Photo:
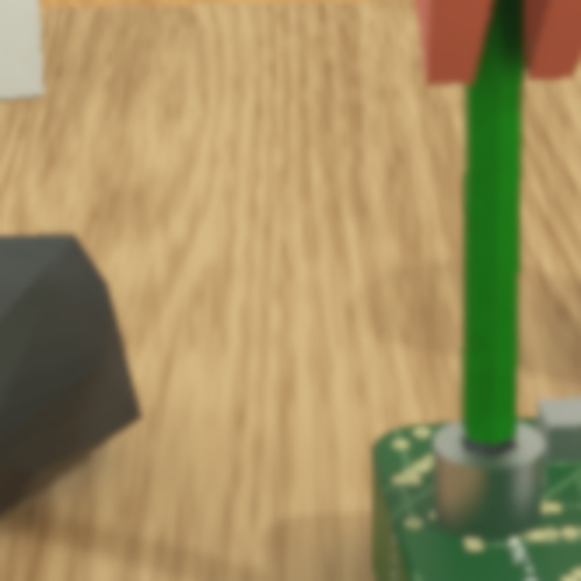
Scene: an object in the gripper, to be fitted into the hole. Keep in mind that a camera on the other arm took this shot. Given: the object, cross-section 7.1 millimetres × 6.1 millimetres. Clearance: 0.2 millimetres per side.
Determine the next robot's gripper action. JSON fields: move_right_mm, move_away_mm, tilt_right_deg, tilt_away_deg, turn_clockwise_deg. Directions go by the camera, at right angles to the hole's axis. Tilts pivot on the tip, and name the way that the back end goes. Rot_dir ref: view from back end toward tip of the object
{"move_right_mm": 0.0, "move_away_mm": 0.0, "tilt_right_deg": 0, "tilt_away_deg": 0, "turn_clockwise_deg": 0}
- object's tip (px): (488,433)
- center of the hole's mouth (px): (488,442)
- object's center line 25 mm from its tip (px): (491,234)
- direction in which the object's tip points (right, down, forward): [0.02, 0.95, 0.32]
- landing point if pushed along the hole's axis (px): (488,442)
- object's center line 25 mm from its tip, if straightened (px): (490,235)
